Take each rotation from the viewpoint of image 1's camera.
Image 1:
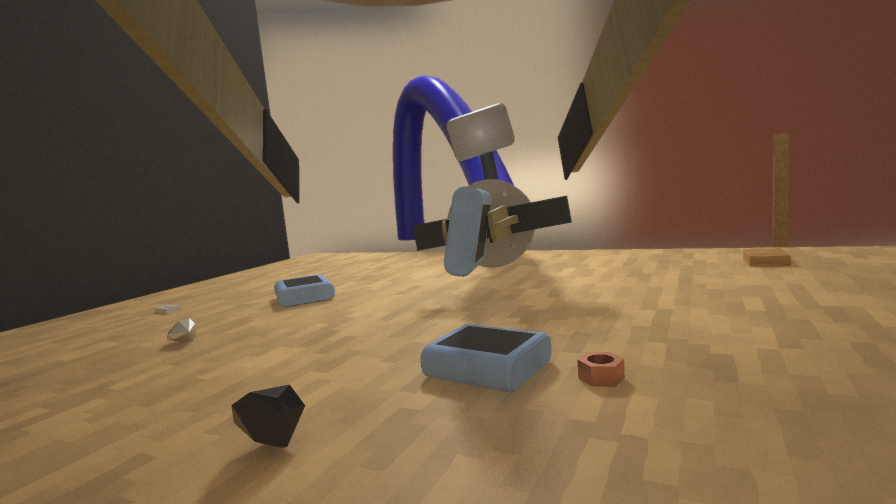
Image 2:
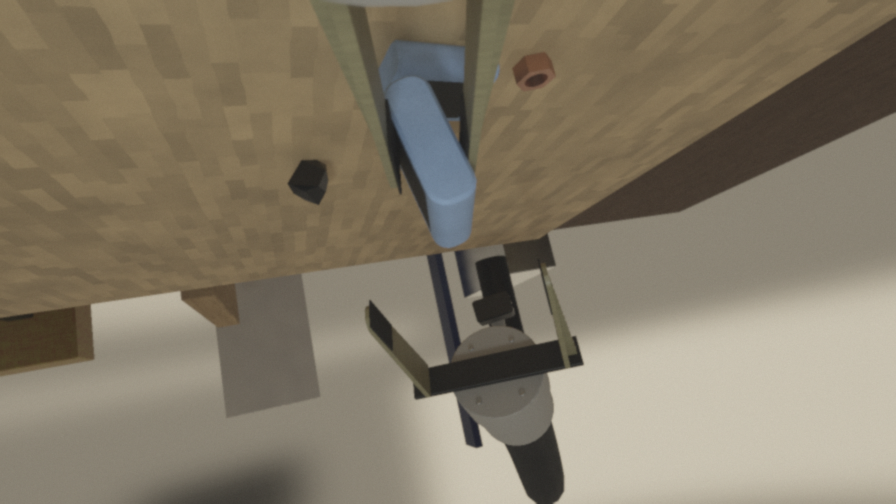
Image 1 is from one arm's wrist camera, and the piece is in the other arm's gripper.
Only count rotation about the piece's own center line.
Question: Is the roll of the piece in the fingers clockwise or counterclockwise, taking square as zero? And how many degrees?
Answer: 19° clockwise
